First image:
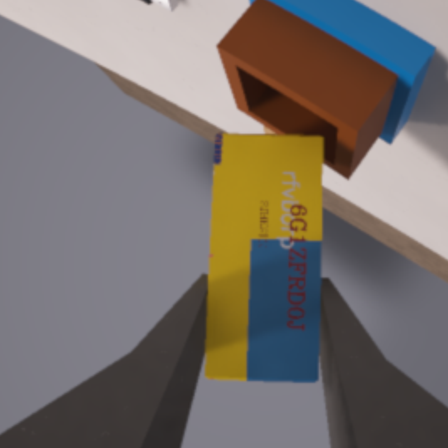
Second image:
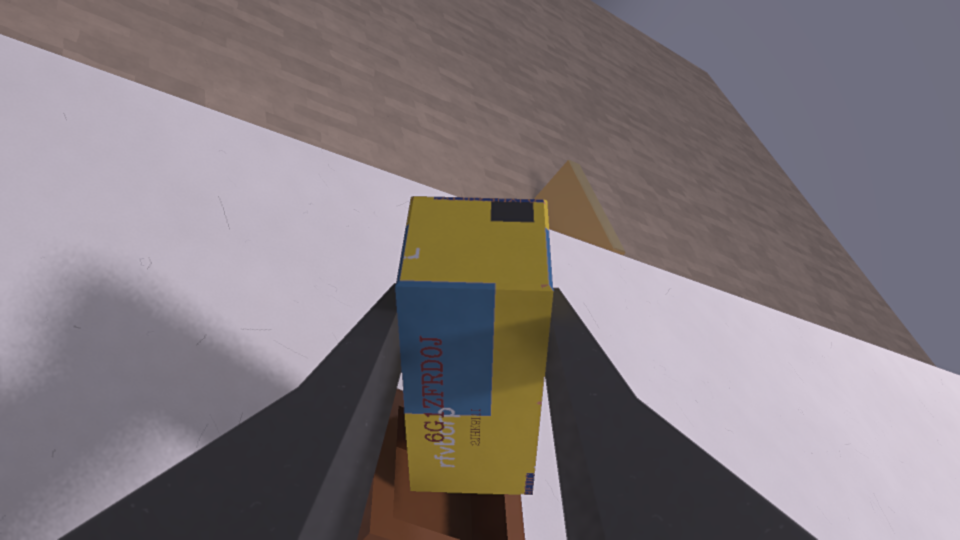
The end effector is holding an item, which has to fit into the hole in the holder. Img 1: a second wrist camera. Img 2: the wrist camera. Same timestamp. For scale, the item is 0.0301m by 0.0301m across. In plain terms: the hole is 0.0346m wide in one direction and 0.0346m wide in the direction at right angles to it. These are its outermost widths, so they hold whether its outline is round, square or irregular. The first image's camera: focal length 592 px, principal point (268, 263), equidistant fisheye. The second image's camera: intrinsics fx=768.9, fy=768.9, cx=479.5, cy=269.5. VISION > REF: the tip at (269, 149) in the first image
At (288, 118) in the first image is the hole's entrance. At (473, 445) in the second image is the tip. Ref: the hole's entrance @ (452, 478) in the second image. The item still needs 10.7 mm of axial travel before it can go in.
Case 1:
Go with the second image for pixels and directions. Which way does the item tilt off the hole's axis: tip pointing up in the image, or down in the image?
Down
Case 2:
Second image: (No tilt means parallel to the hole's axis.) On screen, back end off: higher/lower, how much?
Higher, 26.0°
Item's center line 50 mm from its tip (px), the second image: (475, 304)
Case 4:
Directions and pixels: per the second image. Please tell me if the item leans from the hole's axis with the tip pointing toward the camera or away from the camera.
Away
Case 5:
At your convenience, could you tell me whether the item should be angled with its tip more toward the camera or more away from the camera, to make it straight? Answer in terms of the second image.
Toward
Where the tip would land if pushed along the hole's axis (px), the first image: (289, 123)
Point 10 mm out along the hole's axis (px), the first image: (269, 143)
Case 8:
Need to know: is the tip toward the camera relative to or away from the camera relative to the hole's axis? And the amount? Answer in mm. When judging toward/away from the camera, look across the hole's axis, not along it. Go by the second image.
Away, 3 mm
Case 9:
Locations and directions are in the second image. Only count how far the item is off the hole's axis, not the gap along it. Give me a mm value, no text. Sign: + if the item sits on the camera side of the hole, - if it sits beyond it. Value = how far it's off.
-3
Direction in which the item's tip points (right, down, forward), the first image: [0.03, -0.99, 0.13]
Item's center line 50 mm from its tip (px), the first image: (264, 314)
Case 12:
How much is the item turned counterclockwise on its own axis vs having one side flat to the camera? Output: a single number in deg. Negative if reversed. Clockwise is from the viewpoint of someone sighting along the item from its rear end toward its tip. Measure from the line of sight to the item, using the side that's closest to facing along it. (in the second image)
-1.3
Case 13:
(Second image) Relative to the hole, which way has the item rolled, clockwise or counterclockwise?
Clockwise
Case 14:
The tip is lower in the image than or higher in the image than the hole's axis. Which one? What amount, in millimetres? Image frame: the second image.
Higher, 2 mm
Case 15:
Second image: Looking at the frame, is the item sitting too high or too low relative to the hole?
Too high
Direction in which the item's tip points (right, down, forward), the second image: [-0.01, 0.77, 0.64]
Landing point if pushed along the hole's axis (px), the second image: (451, 466)
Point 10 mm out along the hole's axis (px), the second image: (473, 458)
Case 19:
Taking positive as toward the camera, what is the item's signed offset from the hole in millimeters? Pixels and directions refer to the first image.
-4 mm
